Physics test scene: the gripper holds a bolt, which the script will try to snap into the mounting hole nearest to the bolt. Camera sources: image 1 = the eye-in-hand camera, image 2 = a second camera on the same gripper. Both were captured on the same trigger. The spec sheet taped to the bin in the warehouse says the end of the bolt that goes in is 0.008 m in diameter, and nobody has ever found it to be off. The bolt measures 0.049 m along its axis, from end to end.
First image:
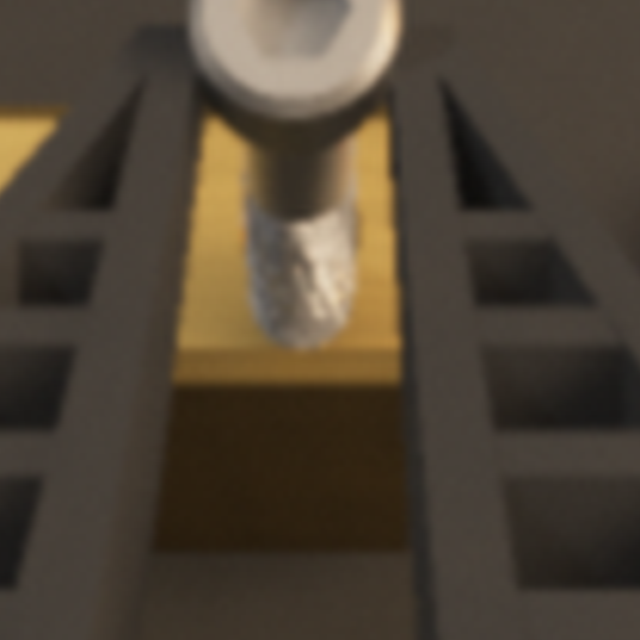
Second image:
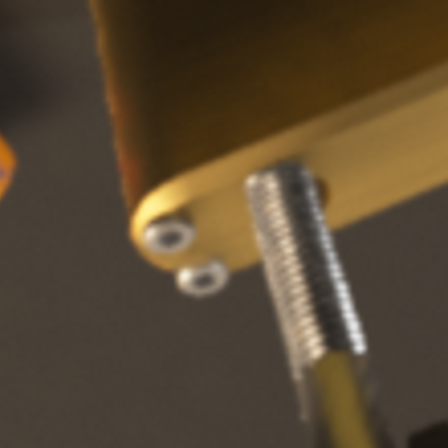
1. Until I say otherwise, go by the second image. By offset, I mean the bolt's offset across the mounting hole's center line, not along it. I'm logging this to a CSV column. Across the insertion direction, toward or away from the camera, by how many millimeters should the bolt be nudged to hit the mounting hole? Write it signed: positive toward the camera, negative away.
-4.8
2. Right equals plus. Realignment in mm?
1.0 mm
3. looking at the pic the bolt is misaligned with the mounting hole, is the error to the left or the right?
to the left
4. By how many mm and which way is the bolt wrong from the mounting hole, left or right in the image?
1.0 mm left
